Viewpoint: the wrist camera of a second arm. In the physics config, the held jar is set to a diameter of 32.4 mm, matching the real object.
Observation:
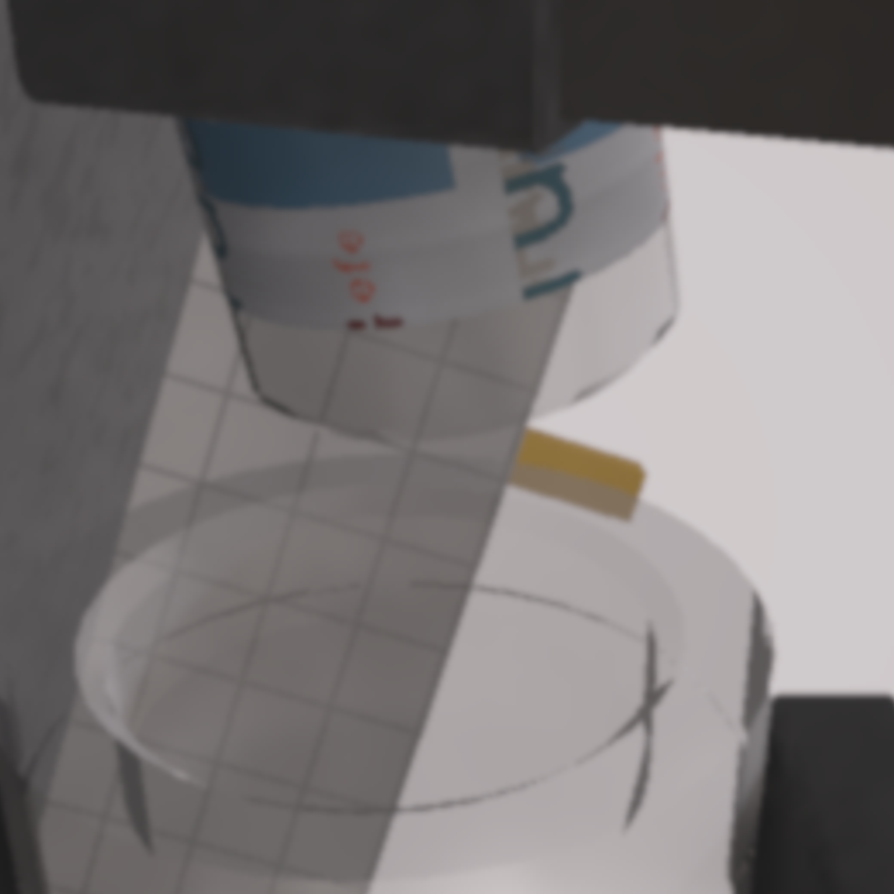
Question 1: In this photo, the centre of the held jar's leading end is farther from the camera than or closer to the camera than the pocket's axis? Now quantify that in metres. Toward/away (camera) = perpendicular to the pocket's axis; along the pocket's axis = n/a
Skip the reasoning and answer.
farther, 0.006 m
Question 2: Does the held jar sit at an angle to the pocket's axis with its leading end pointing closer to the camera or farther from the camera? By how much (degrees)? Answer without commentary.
farther, 2 deg
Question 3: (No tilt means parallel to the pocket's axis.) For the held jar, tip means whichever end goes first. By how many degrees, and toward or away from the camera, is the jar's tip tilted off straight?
2 degrees, away from the camera.
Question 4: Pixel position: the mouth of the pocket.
(383, 617)
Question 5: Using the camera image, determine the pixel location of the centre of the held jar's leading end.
(467, 349)
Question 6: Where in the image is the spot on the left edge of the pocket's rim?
(107, 624)
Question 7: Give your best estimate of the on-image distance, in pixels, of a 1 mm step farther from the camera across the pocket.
6.8
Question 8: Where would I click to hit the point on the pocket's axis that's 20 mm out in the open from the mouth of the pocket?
(374, 375)
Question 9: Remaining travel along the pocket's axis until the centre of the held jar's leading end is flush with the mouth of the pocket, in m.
0.019 m
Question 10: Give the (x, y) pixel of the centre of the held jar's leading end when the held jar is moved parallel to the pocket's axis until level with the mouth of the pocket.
(469, 576)
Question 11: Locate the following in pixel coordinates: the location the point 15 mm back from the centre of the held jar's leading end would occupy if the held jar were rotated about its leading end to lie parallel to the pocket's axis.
(465, 147)
